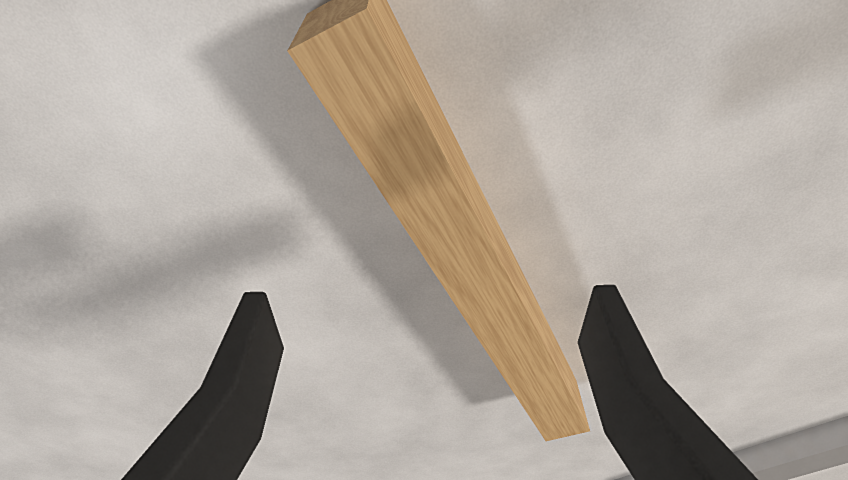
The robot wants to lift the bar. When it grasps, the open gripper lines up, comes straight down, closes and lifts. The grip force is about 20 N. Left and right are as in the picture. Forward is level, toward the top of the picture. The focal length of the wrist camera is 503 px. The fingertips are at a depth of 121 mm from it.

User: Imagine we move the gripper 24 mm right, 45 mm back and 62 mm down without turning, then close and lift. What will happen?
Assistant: It's held firmly, and lifts cleanly.

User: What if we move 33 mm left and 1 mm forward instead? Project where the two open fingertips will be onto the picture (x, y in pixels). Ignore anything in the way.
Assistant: (137, 321) and (447, 315)

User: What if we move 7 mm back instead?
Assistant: (281, 340) and (578, 334)

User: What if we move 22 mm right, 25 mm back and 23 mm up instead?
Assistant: (366, 464) and (677, 458)

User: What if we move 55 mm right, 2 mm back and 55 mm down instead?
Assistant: (480, 193) and (708, 188)

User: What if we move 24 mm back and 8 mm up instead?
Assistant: (286, 405) and (573, 400)

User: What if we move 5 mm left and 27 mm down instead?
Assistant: (277, 247) and (541, 242)

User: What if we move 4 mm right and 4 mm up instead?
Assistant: (291, 334) and (607, 328)

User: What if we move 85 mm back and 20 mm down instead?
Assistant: (330, 425) and (524, 422)
